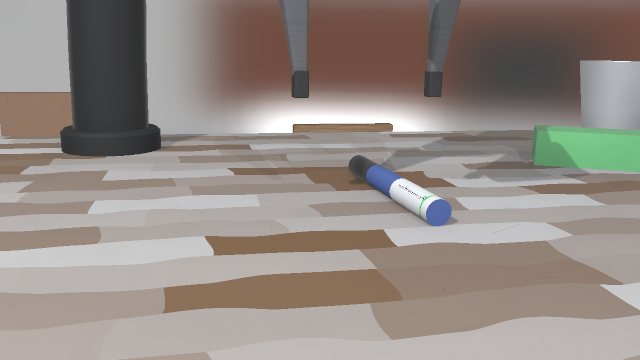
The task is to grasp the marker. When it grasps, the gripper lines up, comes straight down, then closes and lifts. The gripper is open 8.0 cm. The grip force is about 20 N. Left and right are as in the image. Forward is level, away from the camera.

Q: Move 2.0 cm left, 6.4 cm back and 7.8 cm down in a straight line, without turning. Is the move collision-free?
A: No.
